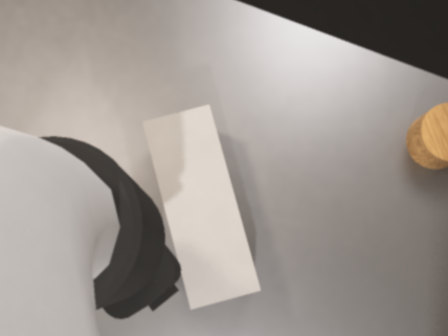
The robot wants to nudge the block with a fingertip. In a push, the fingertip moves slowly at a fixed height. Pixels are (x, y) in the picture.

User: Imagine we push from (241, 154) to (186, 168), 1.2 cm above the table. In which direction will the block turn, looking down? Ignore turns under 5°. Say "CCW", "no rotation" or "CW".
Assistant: CCW
